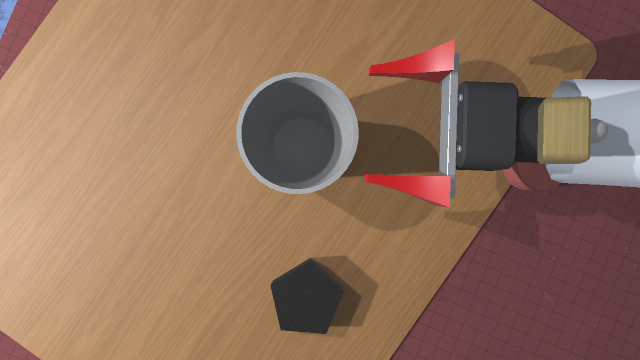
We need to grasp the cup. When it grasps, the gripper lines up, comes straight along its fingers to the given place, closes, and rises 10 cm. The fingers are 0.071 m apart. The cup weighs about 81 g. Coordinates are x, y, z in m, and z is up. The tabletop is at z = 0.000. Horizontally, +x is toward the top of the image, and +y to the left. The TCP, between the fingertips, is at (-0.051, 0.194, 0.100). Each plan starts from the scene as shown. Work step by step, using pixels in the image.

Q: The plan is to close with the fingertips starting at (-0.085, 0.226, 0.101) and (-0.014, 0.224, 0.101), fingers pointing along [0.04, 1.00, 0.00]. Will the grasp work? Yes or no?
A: Open fingertips: (321, 172) and (325, 72)
Their height above the table: 0.101 m
Way in: a finger hits the cup at (341, 173).
Answer: No

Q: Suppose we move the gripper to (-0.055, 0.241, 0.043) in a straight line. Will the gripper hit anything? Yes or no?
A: Path of the gripper's tip: (367, 124) to (304, 139)
Height above the table: 0.100 m to 0.043 m
After 0.042 m, a finger hits the cup at (327, 179).
Answer: Yes
